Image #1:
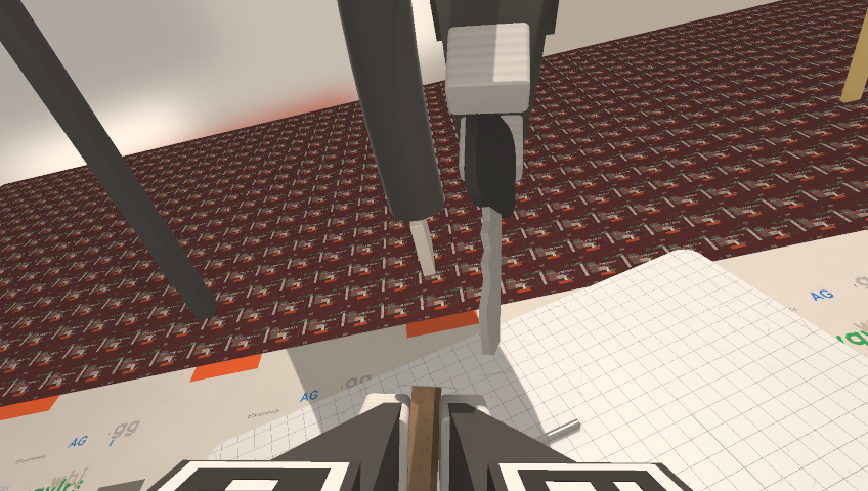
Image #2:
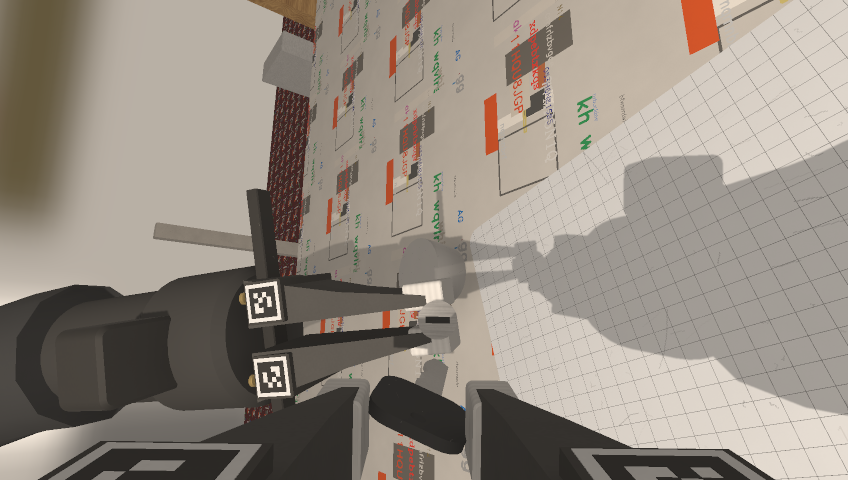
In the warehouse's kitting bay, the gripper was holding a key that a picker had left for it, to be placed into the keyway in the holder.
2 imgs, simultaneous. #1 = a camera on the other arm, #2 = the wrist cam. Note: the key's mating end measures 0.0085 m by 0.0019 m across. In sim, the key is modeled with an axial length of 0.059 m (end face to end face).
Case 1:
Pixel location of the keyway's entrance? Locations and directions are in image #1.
(427, 386)

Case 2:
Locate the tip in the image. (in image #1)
(488, 354)

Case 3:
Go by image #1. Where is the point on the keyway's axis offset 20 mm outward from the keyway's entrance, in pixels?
(432, 299)

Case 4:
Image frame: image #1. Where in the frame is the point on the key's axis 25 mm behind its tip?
(490, 246)

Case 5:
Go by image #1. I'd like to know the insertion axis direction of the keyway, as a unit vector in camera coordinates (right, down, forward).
[-0.05, 0.96, -0.29]

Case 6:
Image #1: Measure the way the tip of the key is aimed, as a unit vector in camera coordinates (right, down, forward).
[-0.04, 0.98, -0.20]

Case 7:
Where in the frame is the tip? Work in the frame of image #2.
(436, 362)

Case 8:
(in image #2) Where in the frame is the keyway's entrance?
(437, 320)

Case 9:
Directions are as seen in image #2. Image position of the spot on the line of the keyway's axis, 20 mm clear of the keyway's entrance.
(437, 330)

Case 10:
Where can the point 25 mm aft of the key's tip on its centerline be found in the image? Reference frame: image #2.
(429, 384)

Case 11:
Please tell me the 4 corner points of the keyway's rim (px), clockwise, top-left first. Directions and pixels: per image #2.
(425, 316), (450, 316), (449, 323), (425, 323)

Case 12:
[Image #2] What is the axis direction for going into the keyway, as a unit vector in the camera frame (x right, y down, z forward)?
[0.03, 0.01, 1.00]

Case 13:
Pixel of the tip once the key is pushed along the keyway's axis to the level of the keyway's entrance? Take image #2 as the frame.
(436, 356)

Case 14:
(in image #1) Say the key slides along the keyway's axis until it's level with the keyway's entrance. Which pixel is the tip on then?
(487, 389)

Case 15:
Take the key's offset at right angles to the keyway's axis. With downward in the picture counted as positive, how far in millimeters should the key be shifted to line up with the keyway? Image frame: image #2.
-13.6 mm

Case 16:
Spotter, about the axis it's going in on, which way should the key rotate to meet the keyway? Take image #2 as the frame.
Counterclockwise

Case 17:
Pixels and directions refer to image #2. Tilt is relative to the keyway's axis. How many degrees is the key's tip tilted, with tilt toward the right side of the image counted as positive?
5°

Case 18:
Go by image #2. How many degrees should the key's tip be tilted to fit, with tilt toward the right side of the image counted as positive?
-5°

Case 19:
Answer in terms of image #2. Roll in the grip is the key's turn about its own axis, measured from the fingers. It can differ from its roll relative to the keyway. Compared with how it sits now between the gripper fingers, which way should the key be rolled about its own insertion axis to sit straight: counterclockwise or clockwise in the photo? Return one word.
counterclockwise

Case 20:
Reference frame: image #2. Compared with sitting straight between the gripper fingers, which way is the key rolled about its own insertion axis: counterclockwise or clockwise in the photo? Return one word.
clockwise
